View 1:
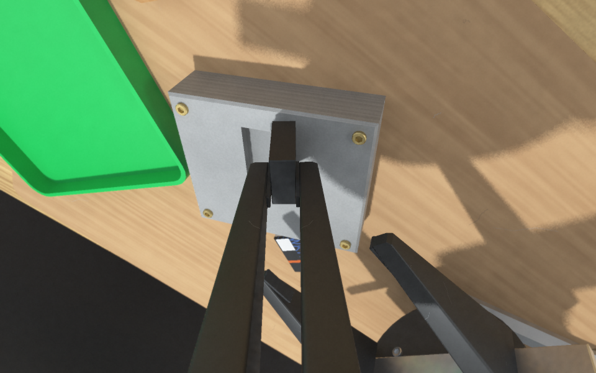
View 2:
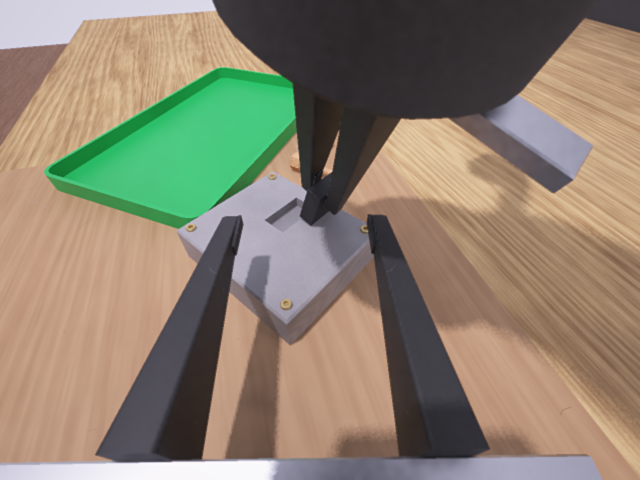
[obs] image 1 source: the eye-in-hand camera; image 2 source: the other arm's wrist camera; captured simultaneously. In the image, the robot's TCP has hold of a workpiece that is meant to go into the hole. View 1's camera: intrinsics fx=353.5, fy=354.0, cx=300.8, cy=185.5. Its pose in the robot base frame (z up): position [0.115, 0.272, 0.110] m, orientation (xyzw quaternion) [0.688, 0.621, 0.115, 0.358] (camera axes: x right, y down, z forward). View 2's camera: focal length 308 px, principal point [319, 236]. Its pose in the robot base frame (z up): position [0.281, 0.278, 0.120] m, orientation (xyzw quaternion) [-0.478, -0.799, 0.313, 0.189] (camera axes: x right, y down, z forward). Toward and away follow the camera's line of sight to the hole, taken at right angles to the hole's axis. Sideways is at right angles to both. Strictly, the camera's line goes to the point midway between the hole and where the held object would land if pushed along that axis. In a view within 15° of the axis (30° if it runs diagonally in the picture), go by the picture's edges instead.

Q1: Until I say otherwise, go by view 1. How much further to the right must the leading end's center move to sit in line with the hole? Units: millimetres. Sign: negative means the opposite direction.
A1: -5.0

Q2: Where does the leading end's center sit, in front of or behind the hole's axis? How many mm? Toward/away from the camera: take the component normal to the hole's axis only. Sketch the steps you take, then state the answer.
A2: View 1: leading end at [284, 142], hole at [260, 156]
View 2: leading end at [316, 211], hole at [290, 214]
Let g be the gap along the axis, d the offset away from view 1's camera, and s the offset to the right in view 1
s ≈ 5.0 mm
In view 1 it looks -8.7 mm out along the axis: 0.68 g + 0.73 d - 0.02 s = -8.7
In view 2 it looks 13.9 mm across the axis (right is positive): -0.97 d + 0.24 s = 13.9
Solving: g = 1.4 mm, d = -13.1 mm
=> 13.1 mm in front

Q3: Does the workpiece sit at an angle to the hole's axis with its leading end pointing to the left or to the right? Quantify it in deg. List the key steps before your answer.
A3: Leading end at [284, 142]
20 mm back along its center line: [283, 179]
If it were straight, that would be at [264, 177]
The difference has a component of 17.0 px to the right
At about 3.17 px/mm, that's 17.0 / 3.17 = 5.4 mm
Its rear end leans asin(5.4 / 20) = 16° that way, so its leading end points to the left
=> 16° left

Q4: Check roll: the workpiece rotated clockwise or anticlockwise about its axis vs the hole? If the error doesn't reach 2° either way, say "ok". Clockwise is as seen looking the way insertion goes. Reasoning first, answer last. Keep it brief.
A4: Across its leading end, its midline runs from [273, 142] to [295, 142]
Matched to the hole, that would run from [273, 142] to [295, 142]
So it's rolled about 0°
=> ok
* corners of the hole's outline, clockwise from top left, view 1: [240, 126], [275, 132], [278, 183], [247, 176]
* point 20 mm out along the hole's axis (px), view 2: [287, 183]
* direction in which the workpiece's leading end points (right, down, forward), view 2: [-0.22, 0.50, 0.84]
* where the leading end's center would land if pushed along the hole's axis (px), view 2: [316, 213]
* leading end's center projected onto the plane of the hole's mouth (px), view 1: [286, 140]
